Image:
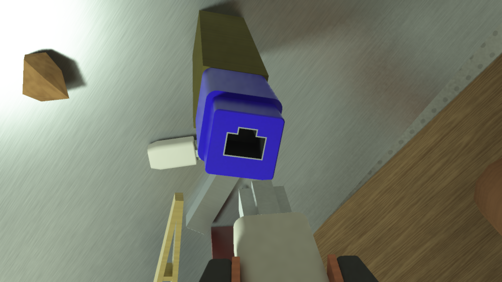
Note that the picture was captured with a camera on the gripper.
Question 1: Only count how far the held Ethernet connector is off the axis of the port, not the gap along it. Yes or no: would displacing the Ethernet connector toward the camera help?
Yes
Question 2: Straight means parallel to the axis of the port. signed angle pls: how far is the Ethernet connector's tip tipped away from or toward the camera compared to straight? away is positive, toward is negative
-9°
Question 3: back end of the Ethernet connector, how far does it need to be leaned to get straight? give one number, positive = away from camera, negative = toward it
-9°
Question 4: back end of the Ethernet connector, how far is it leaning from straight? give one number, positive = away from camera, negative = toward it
+9°
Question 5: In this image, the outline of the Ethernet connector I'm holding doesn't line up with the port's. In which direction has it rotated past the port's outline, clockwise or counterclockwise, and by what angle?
Counterclockwise, 11°.
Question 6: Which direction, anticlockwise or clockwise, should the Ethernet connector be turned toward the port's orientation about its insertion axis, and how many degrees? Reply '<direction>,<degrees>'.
clockwise,11
